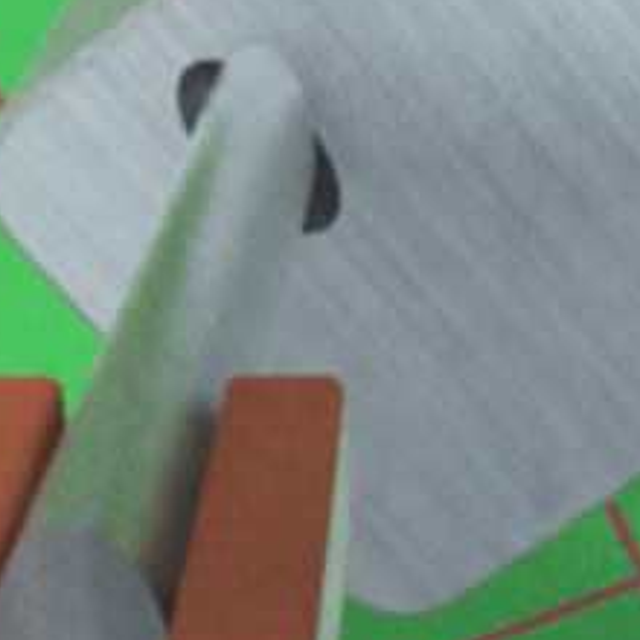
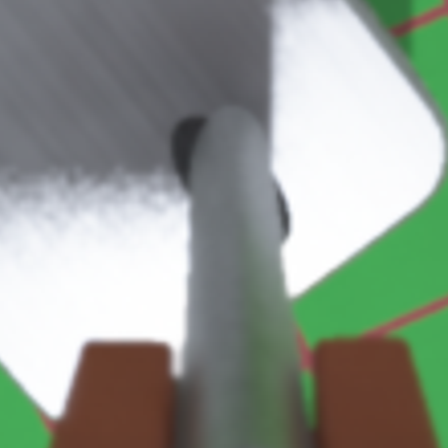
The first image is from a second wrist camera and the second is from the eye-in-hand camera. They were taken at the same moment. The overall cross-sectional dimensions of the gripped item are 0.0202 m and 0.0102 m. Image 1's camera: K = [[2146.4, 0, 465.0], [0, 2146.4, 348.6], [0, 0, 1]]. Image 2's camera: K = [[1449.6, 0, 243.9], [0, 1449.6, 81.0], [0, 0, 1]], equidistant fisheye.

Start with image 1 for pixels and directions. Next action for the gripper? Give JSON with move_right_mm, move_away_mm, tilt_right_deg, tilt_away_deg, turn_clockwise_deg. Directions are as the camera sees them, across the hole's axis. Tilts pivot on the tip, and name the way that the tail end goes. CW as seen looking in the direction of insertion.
{"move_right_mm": 0.0, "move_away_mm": 0.0, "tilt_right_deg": 1, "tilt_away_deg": 1, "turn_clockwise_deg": -38}
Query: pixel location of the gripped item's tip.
(259, 150)
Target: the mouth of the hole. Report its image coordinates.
(259, 148)
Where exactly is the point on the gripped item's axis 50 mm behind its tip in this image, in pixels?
(185, 372)
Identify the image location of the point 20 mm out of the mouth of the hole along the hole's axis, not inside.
(239, 228)
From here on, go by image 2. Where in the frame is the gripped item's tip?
(232, 186)
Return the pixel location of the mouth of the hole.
(232, 185)
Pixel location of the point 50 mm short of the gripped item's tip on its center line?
(238, 343)
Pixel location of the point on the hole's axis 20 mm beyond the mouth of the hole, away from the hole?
(230, 232)
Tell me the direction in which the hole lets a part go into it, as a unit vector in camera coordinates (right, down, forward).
[0.00, -0.19, 0.98]
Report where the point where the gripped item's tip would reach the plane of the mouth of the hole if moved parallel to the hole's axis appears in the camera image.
(232, 185)
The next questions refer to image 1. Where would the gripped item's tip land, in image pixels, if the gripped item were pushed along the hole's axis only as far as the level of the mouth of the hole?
(260, 148)
